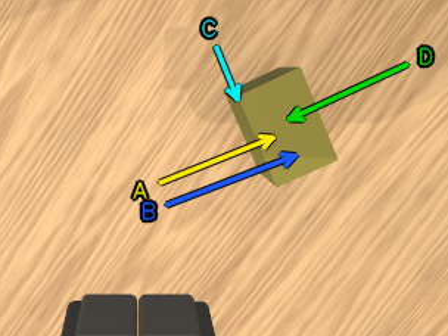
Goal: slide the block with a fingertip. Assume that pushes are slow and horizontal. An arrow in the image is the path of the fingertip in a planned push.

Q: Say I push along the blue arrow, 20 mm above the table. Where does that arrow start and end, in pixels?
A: From (167, 204) to (294, 155)

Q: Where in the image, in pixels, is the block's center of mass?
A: (277, 124)

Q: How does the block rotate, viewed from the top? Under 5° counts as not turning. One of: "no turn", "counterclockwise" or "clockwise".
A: counterclockwise
